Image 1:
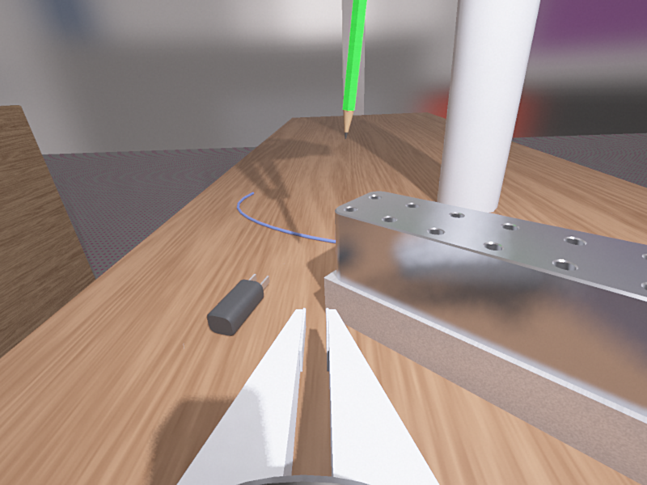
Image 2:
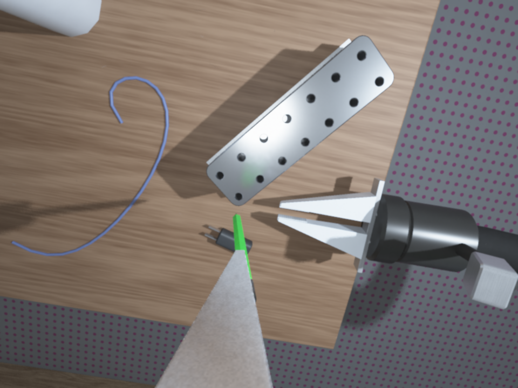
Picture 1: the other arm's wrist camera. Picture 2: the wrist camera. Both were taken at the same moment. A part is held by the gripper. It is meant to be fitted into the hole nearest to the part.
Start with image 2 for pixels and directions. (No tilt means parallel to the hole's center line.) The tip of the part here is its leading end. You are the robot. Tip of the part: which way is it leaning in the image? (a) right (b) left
b
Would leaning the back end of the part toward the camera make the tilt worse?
Yes
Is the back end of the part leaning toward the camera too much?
Yes
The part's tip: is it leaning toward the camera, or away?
away
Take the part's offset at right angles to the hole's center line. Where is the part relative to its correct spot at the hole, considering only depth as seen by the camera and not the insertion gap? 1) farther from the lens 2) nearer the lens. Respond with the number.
1
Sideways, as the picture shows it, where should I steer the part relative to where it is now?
Further left
